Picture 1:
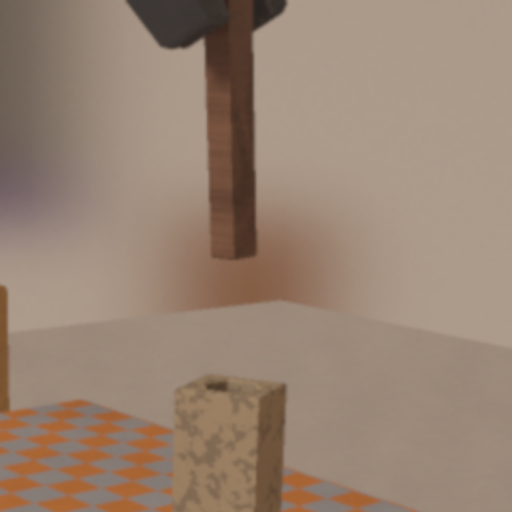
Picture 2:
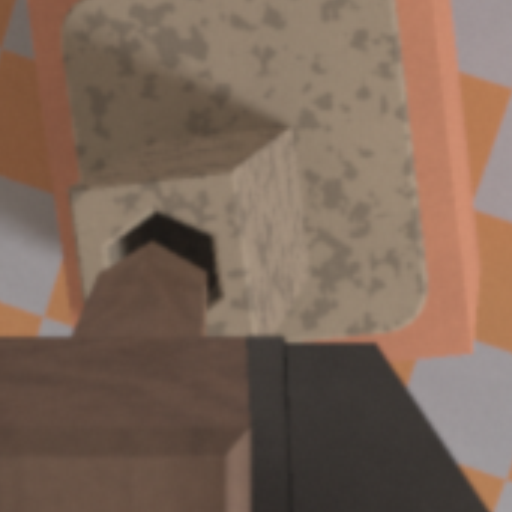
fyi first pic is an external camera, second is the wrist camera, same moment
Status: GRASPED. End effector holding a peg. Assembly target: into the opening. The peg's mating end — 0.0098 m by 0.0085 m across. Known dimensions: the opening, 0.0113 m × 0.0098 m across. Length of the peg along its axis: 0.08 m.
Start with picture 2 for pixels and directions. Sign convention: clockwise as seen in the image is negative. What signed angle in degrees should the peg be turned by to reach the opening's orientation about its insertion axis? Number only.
7

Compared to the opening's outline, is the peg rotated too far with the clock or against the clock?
with

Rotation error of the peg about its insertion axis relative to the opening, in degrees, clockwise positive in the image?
+7

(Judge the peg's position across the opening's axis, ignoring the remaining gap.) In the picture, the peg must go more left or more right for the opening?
More left

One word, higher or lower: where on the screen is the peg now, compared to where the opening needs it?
higher

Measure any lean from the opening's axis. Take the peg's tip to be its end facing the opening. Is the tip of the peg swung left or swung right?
It's swung left.
